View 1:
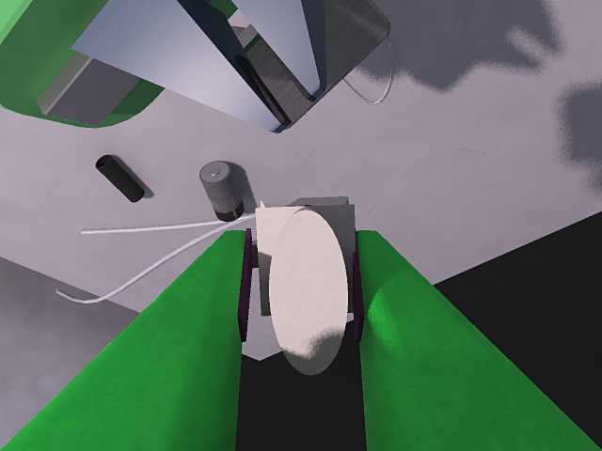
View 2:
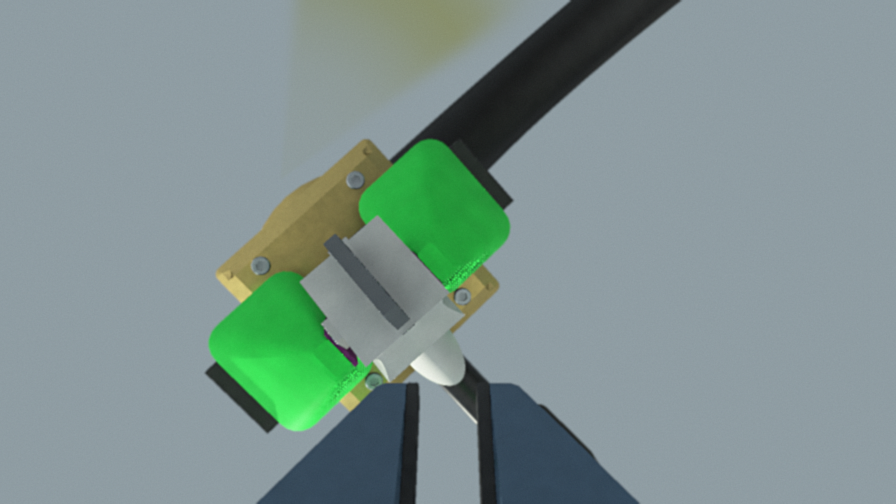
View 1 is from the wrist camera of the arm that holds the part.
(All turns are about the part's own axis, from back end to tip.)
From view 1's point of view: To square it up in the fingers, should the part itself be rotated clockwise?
yes
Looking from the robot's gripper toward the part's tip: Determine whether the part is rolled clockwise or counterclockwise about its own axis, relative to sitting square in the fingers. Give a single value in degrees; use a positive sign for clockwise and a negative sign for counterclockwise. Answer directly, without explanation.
-2
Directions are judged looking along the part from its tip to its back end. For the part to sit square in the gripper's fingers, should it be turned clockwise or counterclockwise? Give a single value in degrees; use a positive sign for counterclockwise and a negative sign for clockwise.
2
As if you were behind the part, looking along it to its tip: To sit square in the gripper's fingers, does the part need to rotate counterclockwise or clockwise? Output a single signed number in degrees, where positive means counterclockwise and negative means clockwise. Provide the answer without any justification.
-2
